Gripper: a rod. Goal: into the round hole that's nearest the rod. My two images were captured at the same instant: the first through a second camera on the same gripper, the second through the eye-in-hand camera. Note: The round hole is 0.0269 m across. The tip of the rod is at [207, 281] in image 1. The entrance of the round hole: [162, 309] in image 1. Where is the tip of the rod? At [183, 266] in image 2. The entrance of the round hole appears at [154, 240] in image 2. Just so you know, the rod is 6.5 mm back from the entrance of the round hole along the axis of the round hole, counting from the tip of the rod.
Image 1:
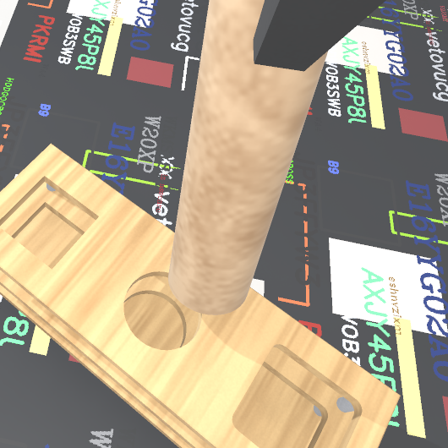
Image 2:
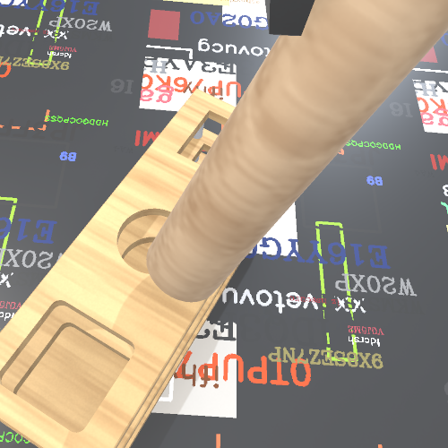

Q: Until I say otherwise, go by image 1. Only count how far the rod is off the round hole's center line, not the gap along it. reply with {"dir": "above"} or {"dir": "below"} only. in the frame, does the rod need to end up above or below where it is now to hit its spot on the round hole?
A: {"dir": "below"}
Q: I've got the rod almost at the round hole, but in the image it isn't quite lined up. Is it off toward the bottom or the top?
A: top
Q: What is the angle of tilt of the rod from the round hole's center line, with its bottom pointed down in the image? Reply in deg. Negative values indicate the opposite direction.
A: 19
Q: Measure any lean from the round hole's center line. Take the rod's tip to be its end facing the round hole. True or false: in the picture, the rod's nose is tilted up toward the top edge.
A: False
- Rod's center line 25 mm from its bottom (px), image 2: [215, 224]
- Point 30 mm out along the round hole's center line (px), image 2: [156, 194]
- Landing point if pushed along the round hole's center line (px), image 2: [182, 274]
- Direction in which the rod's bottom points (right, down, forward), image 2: [-0.37, 0.56, 0.74]
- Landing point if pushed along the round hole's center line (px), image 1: [202, 287]
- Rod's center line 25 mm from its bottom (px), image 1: [219, 230]
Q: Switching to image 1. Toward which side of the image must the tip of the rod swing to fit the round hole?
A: Left
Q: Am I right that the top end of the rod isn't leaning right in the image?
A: Yes
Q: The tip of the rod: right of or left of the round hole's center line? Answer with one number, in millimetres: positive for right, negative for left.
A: 15
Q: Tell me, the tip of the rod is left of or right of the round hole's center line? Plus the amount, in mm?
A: 15 mm right
